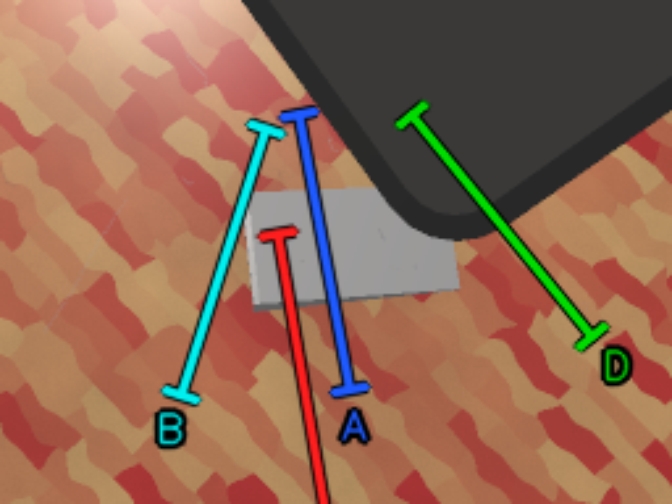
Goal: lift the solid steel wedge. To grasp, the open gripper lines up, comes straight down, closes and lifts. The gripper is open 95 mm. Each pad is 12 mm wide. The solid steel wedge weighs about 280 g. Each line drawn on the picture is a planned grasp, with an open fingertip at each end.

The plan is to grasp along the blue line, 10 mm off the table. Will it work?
Yes.
